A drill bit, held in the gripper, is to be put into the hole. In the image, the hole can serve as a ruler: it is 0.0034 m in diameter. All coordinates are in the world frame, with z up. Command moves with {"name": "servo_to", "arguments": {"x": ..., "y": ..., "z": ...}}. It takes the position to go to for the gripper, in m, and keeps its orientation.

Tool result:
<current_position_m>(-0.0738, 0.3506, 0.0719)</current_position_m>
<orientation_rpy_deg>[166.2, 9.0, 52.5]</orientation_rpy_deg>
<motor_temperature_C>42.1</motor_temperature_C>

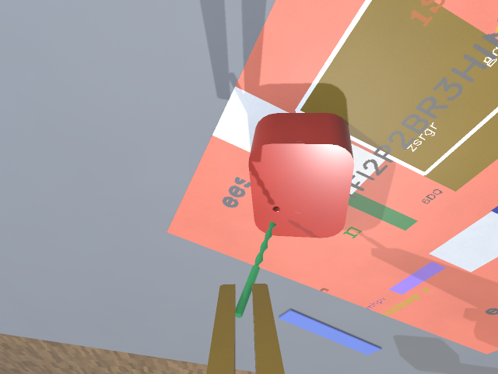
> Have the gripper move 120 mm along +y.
{"name": "servo_to", "arguments": {"x": -0.0738, "y": 0.4706, "z": 0.0719}}
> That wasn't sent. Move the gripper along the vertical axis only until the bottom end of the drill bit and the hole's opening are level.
{"name": "servo_to", "arguments": {"x": -0.0738, "y": 0.3506, "z": 0.0636}}
